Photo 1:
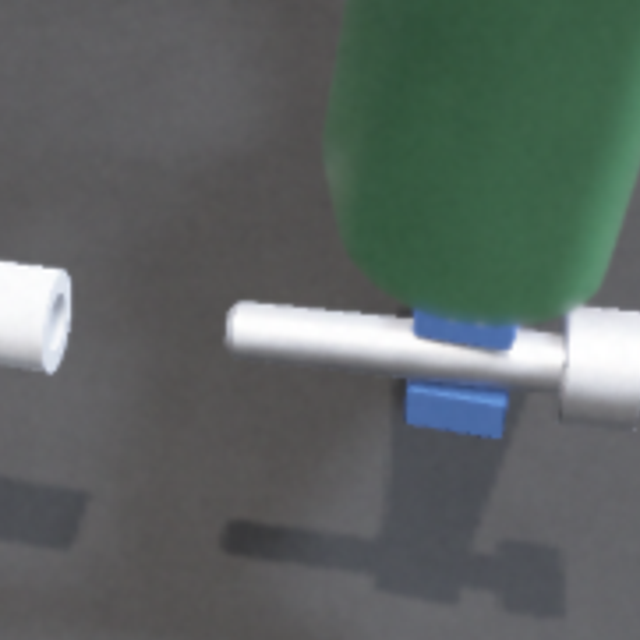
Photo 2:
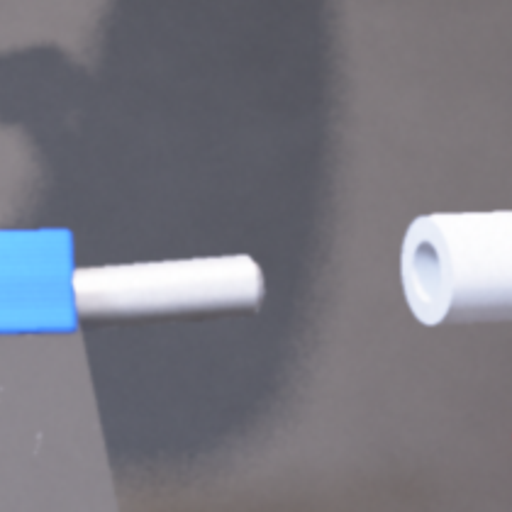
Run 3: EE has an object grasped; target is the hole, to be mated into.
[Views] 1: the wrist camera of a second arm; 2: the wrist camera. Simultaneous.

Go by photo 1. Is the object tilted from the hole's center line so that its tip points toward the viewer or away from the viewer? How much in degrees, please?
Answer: Toward, 3°
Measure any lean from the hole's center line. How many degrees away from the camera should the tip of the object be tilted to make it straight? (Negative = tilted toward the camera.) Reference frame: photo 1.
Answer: 3°
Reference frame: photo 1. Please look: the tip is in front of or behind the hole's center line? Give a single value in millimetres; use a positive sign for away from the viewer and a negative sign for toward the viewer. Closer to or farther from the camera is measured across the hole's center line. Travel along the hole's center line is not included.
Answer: +1.9
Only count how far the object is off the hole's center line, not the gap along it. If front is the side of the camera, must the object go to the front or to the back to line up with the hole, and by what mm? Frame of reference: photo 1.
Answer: To the front, 1.9 mm.
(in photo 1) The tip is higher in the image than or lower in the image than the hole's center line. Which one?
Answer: Higher
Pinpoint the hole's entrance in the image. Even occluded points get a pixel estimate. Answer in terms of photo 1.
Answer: (56, 321)
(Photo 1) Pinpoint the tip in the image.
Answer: (228, 329)
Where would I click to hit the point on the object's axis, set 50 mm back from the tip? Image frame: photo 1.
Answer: (501, 358)
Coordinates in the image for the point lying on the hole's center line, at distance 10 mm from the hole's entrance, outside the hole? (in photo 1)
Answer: (106, 328)
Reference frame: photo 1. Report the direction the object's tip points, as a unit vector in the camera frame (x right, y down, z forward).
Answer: [-0.96, -0.09, 0.26]
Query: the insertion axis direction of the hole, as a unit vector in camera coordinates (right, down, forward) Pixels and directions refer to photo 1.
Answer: [-0.94, -0.12, 0.31]
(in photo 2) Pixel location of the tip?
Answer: (256, 285)
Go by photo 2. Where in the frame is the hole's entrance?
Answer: (426, 270)
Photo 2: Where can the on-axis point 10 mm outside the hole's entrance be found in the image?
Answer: (373, 272)
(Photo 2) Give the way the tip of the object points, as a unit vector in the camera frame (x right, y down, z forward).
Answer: [0.99, -0.08, 0.07]
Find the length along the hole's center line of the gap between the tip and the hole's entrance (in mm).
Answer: 33.2 mm
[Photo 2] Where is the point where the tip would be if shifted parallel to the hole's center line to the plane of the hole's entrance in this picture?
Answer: (435, 278)
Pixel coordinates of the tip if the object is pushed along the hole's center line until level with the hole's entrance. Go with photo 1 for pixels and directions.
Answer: (61, 306)
